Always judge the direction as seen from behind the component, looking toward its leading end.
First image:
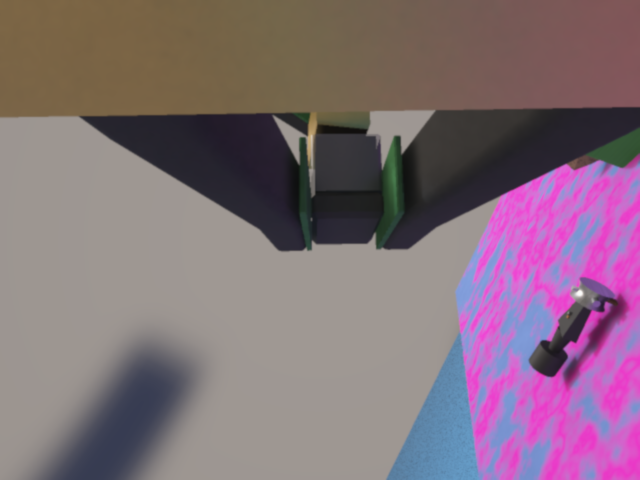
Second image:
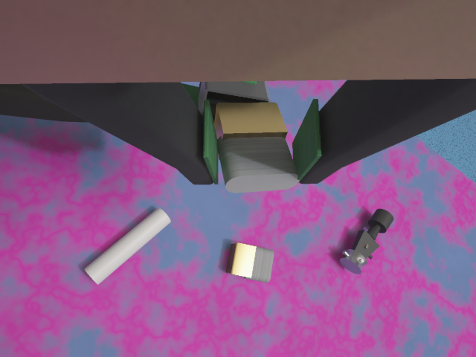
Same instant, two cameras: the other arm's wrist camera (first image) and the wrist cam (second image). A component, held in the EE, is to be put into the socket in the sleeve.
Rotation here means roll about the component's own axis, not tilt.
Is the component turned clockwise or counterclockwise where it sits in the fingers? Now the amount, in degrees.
10° clockwise
